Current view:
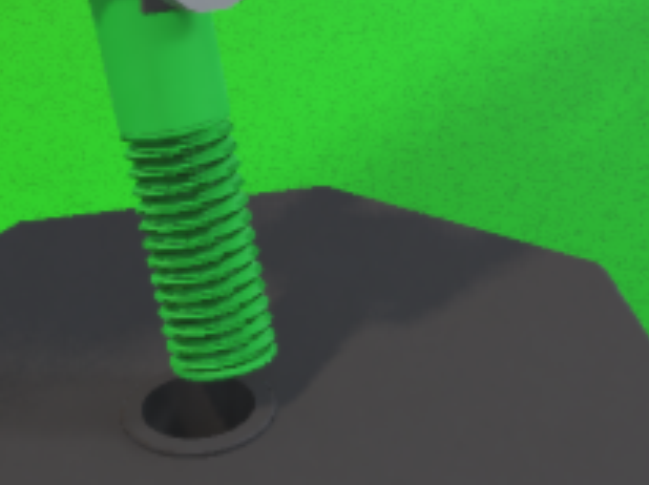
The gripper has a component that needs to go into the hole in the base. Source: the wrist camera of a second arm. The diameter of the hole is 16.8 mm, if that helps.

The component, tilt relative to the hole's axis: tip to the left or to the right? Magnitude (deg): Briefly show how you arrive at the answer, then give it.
Tip at [225, 360]
30 mm back along its center line: [182, 159]
If it were straight, that would be at [206, 173]
The difference has a component of 21.5 px to the left
At about 7.38 px/mm, that's 21.5 / 7.38 = 2.9 mm
Its tail end leans asin(2.9 / 30) = 6° that way, so its tip points to the right
So: 6 degrees right
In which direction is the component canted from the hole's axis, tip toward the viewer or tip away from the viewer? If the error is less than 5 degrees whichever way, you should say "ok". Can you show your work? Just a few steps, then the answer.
If it were straight, the component would be seen about 57° from end-on
It's seen about 70° from end-on
Its tail end leans 70 - 57 = 13° away from the viewer, so its tip points toward the viewer
So: Toward
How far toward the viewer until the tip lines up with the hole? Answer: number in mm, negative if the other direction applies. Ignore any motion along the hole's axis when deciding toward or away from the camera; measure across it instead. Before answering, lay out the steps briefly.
Tip at [225, 360], hole at [198, 405]
Gap along the axis ≈ 5.6 mm
Pushed straight in, it lands at [228, 392]
Its miss has a component of 9.8 px away from the viewer
Scale that way ≈ 3.8 px/mm
Offset = 9.8 / 3.8 = 2.6 mm
So: 2.6
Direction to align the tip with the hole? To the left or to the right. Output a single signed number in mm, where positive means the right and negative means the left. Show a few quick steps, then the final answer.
Tip at [225, 360], hole at [198, 405]
Gap along the axis ≈ 5.6 mm
Pushed straight in, it lands at [228, 392]
Its miss has a component of 31.4 px to the right
Scale that way ≈ 6.79 px/mm
Offset = 31.4 / 6.79 = 4.6 mm
So: -4.6
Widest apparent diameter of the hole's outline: 115 px
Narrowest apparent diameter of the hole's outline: 64 px
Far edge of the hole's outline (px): [195, 374]
